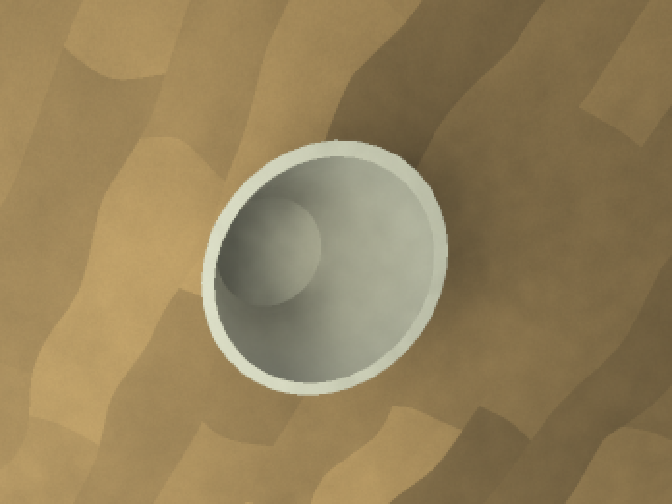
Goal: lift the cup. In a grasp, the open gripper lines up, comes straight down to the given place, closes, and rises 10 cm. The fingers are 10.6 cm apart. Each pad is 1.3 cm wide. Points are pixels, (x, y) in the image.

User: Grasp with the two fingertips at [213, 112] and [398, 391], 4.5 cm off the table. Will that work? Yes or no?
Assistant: Yes
